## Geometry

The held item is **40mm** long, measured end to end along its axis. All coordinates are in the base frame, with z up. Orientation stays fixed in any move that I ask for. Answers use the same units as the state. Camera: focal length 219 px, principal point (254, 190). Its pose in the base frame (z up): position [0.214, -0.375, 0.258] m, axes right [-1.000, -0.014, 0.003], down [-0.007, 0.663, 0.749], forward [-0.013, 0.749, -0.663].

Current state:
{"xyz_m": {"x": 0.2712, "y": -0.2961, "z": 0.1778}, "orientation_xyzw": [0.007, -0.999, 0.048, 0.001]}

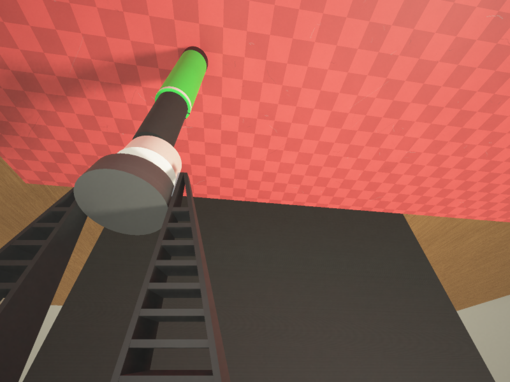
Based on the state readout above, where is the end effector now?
{"x": 0.2712, "y": -0.2961, "z": 0.1778}

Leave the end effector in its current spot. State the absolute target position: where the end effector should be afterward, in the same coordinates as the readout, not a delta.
{"x": 0.2712, "y": -0.2961, "z": 0.1778}

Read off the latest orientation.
[0.007, -0.999, 0.048, 0.001]
